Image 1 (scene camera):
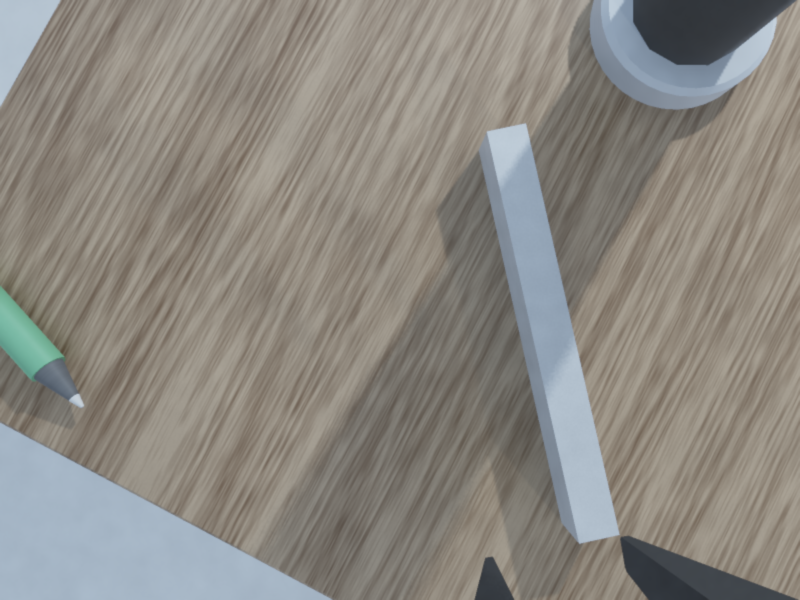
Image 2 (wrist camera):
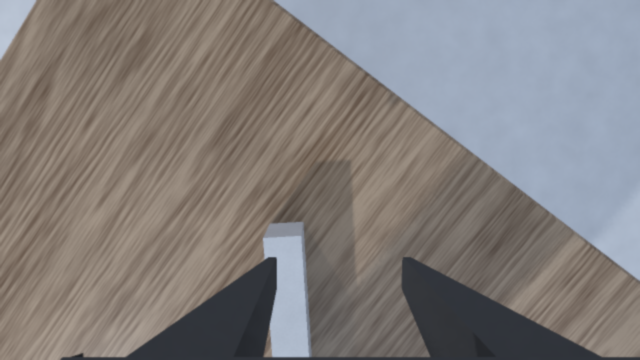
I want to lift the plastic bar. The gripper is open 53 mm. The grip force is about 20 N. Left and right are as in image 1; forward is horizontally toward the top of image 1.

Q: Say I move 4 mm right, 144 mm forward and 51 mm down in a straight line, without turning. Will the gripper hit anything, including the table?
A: No.
